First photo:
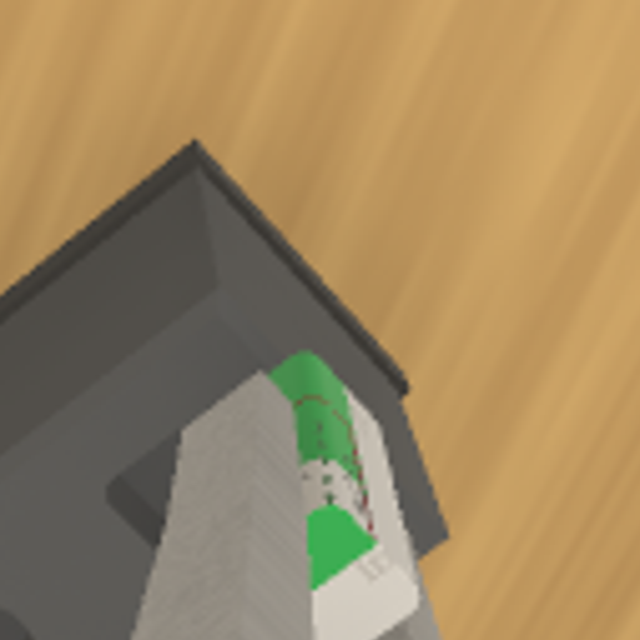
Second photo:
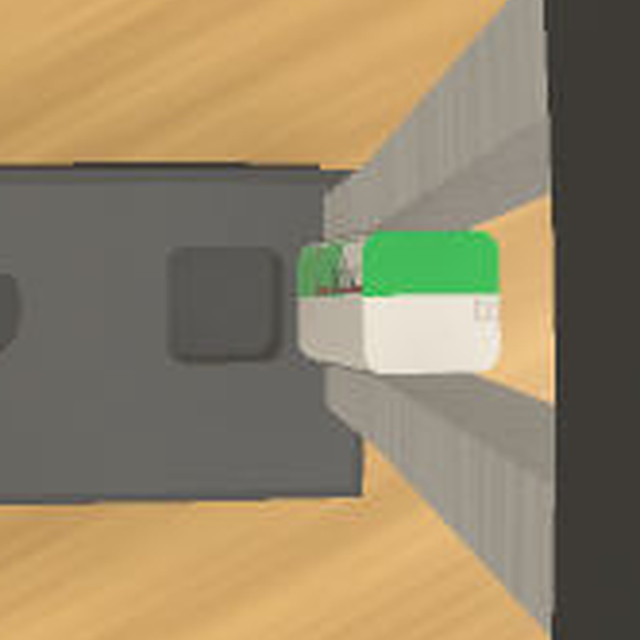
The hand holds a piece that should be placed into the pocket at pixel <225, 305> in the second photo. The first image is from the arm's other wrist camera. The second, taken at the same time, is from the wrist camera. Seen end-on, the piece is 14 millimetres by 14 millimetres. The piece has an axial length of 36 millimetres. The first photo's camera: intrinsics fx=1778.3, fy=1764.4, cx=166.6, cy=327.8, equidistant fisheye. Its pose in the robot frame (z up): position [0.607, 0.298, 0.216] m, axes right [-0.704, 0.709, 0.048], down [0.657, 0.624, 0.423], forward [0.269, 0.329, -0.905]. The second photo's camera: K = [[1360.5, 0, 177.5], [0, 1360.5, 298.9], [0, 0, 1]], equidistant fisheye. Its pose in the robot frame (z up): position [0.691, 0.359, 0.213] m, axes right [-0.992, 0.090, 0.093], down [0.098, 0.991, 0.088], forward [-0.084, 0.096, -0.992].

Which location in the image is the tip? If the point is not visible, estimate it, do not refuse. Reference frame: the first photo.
(297, 429)
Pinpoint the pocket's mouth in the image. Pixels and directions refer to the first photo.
(188, 496)
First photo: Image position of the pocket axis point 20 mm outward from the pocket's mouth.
(199, 595)
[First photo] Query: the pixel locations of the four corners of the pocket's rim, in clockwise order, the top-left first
(95, 491), (197, 415), (280, 500), (179, 573)
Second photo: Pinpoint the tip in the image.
(353, 301)
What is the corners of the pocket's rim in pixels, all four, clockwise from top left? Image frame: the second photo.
(166, 246), (283, 246), (282, 362), (166, 364)
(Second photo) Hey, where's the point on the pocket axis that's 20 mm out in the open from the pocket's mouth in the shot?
(248, 321)
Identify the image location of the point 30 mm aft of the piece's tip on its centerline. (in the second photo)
(417, 301)
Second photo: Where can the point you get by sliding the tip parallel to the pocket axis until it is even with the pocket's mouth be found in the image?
(346, 298)
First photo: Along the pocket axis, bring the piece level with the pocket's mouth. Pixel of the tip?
(293, 411)
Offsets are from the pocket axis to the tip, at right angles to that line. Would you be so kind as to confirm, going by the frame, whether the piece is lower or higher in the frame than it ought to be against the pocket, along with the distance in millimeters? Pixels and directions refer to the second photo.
Higher, 0.7 mm
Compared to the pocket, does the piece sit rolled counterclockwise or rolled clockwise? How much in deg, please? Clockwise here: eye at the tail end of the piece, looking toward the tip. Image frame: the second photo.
0 degrees
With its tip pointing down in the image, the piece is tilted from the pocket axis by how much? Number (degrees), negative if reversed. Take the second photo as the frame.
+5
